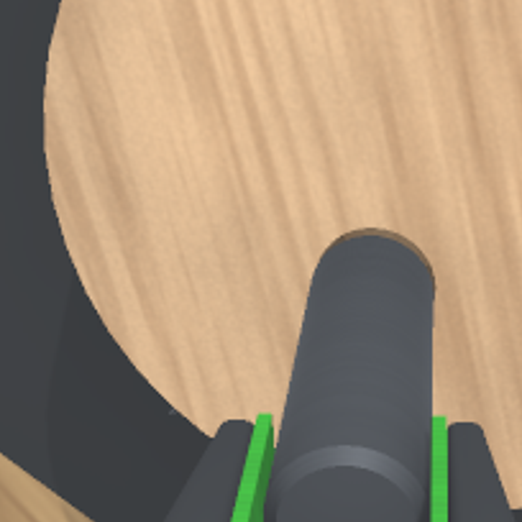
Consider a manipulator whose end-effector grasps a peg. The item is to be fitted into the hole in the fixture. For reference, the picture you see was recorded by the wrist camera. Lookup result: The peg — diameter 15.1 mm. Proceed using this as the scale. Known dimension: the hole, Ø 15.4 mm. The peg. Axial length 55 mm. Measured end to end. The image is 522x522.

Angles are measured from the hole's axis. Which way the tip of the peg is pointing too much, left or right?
It points too much to the left.
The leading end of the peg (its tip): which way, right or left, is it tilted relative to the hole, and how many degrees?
Left, 4.4°
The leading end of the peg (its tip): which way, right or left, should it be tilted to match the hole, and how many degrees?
Right, 4.4°
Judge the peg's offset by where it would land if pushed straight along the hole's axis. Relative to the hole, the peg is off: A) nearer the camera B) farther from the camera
A
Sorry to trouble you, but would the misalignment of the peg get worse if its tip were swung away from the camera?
Yes
